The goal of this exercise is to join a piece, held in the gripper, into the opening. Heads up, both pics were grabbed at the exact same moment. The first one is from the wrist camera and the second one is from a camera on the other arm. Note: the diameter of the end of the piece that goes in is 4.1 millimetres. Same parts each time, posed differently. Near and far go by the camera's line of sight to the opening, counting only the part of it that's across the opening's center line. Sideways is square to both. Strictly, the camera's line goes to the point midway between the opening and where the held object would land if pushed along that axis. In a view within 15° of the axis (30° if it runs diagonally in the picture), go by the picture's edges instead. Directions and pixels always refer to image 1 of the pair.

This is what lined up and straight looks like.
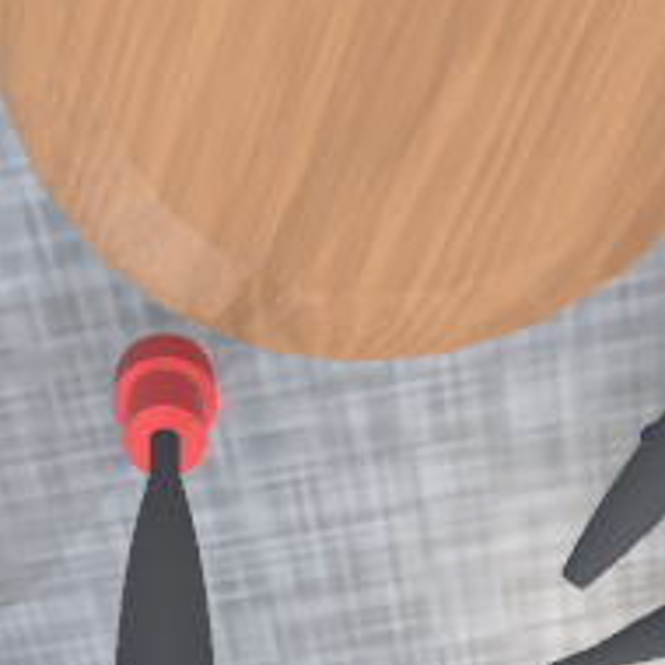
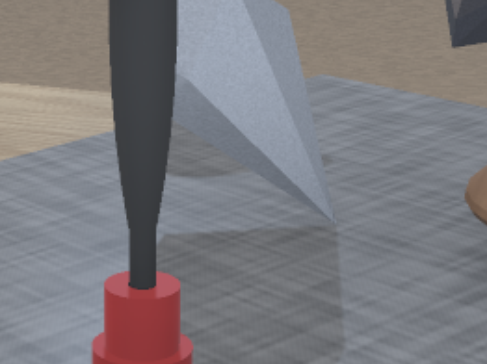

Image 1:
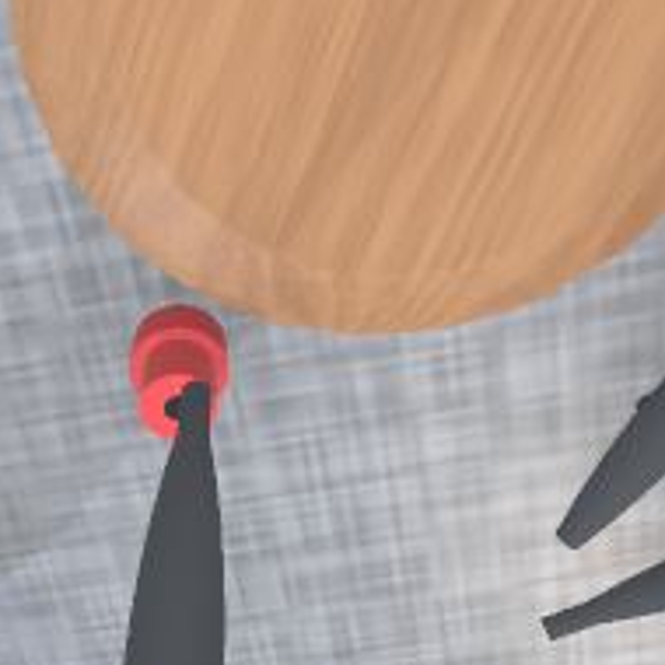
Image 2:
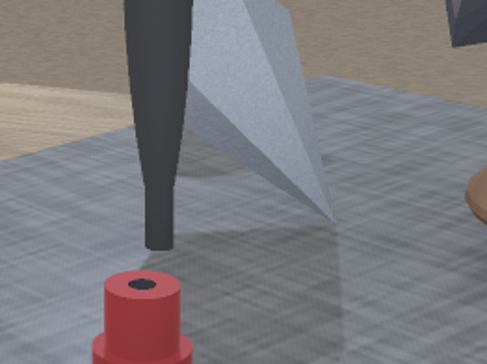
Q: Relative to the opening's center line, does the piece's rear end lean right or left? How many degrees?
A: 3.1° left

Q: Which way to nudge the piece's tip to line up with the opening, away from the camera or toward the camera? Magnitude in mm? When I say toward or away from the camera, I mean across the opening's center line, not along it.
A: 9.0 mm away

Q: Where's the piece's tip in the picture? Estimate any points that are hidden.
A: (196, 391)

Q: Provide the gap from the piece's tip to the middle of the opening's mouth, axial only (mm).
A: 9.6

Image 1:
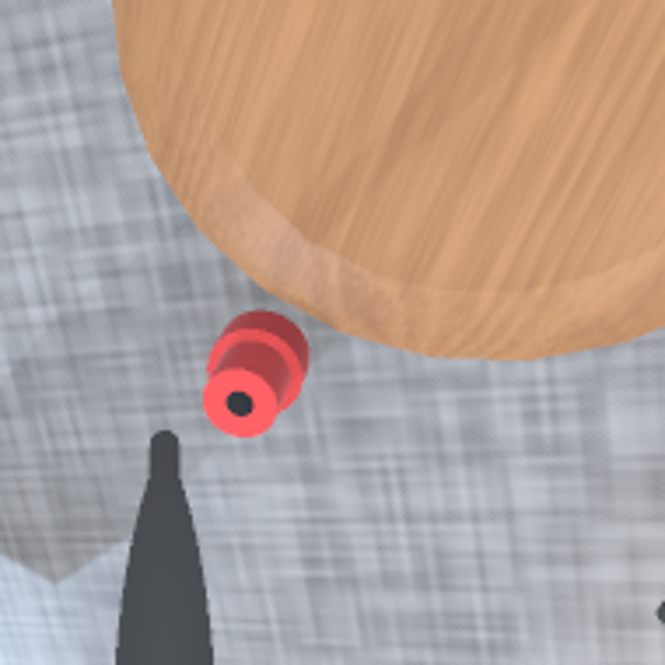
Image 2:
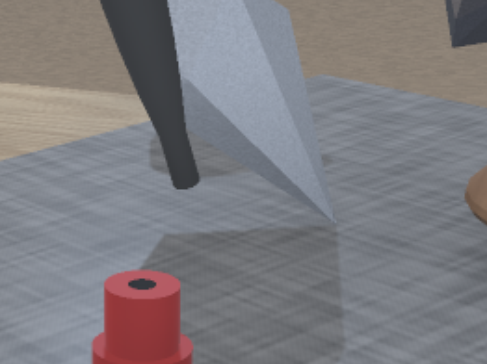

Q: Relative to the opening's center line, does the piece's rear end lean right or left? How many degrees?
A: 16.1° right

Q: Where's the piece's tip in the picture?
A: (164, 442)

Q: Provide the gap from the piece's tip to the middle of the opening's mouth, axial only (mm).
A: 15.6
